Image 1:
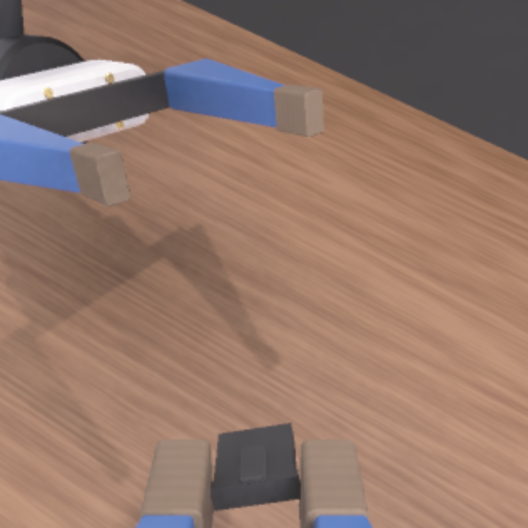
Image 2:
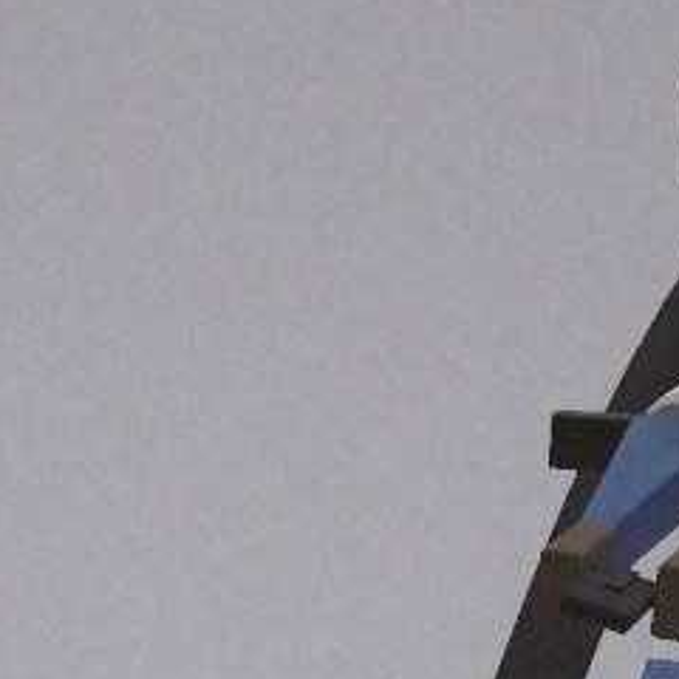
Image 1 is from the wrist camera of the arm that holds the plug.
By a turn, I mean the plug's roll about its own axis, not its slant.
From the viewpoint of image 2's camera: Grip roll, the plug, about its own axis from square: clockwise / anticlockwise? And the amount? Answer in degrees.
Clockwise, 10 degrees

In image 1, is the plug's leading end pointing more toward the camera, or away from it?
Away
